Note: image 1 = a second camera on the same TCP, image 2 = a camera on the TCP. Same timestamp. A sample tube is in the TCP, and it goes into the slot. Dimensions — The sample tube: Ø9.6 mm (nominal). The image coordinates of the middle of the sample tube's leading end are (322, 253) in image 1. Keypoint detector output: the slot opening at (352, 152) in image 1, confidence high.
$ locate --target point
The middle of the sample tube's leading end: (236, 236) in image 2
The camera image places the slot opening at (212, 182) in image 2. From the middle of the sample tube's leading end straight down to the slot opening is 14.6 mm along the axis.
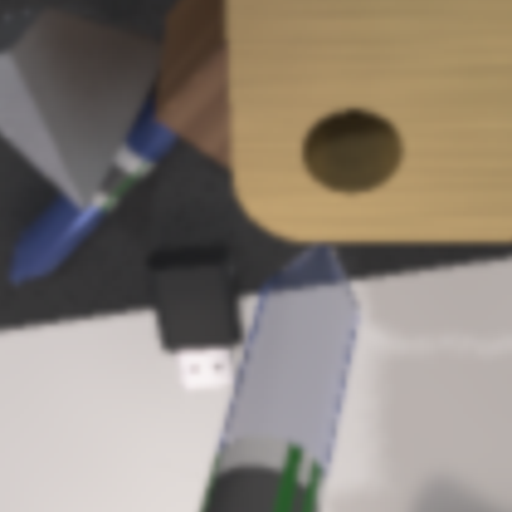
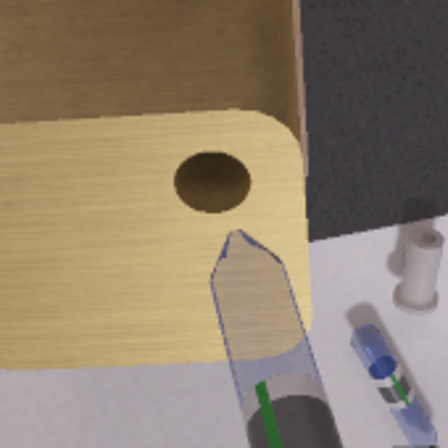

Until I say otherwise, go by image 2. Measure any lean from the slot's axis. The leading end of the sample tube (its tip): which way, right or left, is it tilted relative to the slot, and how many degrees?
Left, 10°
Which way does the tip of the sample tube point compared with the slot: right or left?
Left
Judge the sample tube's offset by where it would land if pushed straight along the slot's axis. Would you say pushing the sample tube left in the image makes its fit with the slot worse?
No
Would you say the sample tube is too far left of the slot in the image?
No
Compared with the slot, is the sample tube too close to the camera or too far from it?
Too close
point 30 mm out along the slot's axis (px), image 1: (365, 341)
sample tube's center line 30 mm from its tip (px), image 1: (269, 474)
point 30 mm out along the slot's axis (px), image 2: (208, 330)
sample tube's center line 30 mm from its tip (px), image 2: (282, 401)
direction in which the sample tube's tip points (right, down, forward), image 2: [-0.25, -0.53, 0.81]
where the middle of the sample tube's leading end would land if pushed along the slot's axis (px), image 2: (236, 170)
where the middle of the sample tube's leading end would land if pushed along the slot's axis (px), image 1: (319, 167)
